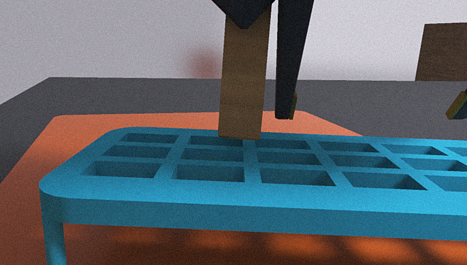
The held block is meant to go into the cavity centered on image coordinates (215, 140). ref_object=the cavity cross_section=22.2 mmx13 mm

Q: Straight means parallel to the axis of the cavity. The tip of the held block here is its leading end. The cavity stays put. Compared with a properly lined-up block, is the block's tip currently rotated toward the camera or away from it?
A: The tip is rotated 6° toward the camera.
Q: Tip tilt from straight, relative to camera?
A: 6° toward the camera.
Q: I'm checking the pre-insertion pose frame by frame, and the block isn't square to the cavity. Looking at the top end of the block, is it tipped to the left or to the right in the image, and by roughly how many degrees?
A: To the right, about 2°
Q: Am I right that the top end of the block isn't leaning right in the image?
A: No
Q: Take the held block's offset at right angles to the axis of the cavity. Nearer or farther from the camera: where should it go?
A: farther
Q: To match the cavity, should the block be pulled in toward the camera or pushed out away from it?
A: Pushed out
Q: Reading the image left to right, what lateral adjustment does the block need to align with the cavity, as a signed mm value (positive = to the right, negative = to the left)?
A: -9.5 mm
